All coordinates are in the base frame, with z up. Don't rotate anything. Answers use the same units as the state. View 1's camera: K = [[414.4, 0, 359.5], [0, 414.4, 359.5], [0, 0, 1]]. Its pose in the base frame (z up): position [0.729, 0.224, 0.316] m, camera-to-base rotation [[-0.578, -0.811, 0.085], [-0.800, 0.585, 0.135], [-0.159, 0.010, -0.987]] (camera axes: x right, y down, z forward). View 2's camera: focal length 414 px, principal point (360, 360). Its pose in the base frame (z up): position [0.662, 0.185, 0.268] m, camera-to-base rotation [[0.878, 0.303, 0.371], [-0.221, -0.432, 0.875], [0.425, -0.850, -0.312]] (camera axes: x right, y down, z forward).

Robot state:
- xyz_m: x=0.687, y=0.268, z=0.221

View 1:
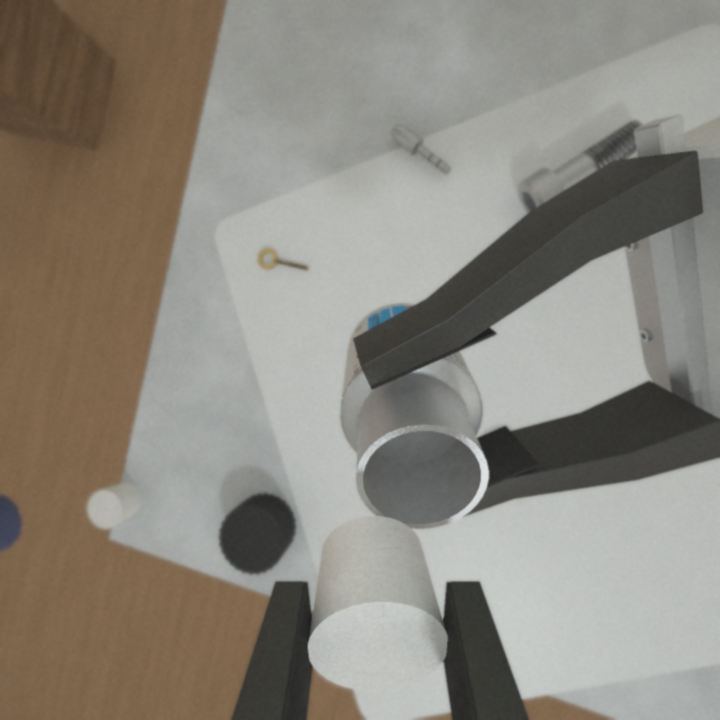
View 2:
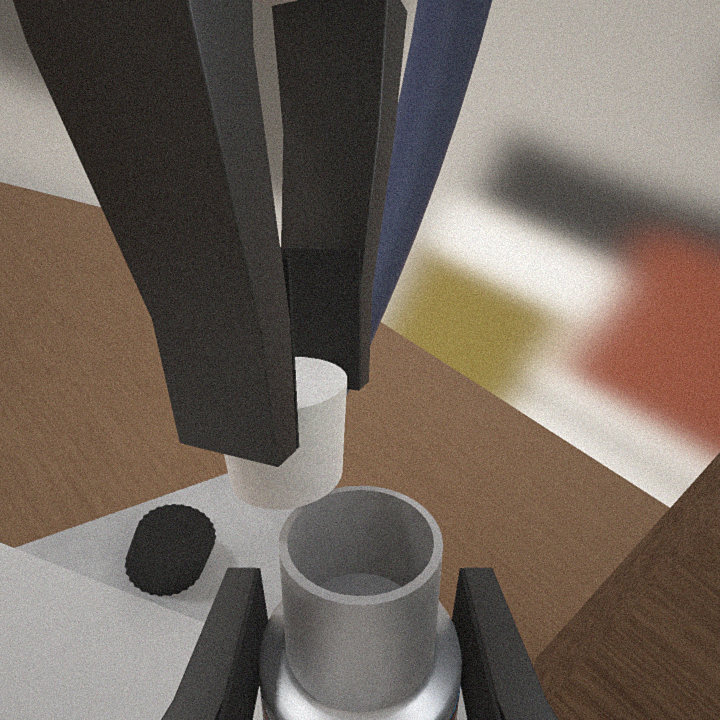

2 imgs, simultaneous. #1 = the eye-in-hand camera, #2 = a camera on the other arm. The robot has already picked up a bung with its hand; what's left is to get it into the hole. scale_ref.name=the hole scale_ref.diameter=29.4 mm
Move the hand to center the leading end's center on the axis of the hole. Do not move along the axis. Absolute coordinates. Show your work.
Now at x=0.687, y=0.268, z=0.221
Move by x=0.011, y=-0.024, z=0.008
x: 0.687 + 0.011 = 0.698
y: 0.268 - 0.024 = 0.244
z: 0.221 + 0.008 = 0.229
=> x=0.698, y=0.244, z=0.229
